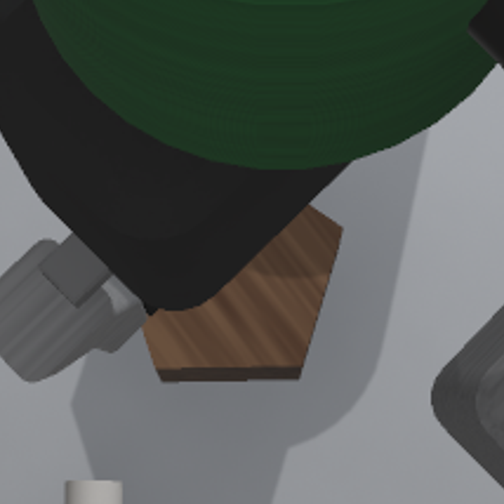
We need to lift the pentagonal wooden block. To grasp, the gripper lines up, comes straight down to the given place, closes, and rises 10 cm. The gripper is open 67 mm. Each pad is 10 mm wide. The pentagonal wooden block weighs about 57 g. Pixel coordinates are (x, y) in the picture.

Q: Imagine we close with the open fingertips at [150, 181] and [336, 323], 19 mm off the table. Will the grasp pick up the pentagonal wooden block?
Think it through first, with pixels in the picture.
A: Way in: clear.
The fingers overlap it by 16 mm from their tips.
Width at the pads: 55 mm
Once gripped, the pads press on it about 20° from head-on.
Weight: about 57 g
Center of mass: [228, 277], 8 mm horizontally from the middle of where it's gripped
The pads can hold that.
Answer: Yes.
